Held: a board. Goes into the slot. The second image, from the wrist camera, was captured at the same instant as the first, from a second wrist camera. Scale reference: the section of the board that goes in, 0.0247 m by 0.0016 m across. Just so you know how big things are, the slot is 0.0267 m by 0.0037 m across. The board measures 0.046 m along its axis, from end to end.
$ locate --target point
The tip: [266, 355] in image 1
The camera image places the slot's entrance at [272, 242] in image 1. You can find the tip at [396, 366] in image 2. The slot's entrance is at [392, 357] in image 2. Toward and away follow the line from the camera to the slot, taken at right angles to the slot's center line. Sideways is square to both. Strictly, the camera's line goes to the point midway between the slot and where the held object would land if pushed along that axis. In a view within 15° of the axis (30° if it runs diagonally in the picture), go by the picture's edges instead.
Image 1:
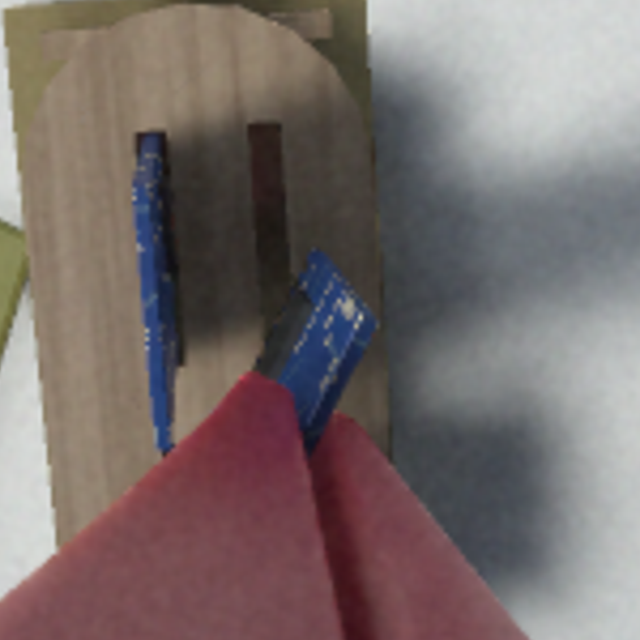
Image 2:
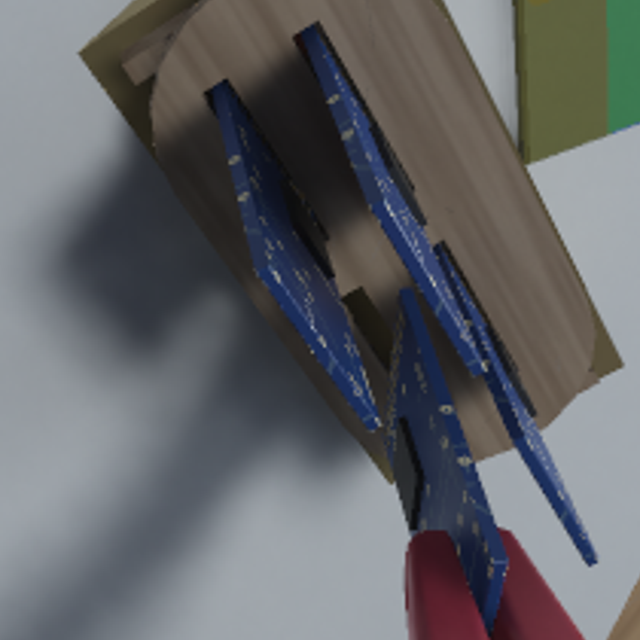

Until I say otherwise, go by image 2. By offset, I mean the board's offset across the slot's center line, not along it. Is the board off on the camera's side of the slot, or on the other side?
the camera's side
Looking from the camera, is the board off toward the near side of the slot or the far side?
Near side
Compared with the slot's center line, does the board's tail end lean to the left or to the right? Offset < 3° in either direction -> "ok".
ok
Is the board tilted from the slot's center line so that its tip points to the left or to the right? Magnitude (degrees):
Right, 1°
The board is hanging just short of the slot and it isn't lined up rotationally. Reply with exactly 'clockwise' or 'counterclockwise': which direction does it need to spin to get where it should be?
counterclockwise
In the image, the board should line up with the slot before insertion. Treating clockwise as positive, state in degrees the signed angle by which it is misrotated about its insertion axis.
+31°
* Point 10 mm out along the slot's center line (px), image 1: [276, 257]
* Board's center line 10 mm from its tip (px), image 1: [272, 373]
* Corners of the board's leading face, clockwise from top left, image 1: [312, 246], [326, 253], [221, 462], [207, 455]
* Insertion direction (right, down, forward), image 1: [-0.01, -0.23, 0.97]
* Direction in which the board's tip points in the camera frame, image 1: [-0.04, -0.19, 0.98]
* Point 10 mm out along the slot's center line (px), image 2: [407, 400]
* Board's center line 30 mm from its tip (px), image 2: [449, 534]
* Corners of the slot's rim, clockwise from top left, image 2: [337, 298], [361, 285], [442, 411], [420, 422]
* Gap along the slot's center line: 14.3 mm
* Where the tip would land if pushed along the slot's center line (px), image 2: [374, 304]
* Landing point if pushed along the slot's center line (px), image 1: [261, 328]
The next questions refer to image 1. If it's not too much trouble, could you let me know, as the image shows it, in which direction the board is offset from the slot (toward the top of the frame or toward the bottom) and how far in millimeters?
Toward the bottom of the frame, 9.7 mm
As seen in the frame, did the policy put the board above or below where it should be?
Below
